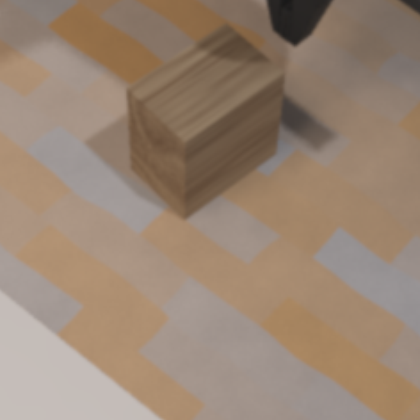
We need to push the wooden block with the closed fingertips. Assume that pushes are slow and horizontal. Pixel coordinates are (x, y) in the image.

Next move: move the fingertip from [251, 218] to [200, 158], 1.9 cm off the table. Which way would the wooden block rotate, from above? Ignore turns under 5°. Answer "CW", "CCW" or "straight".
CW
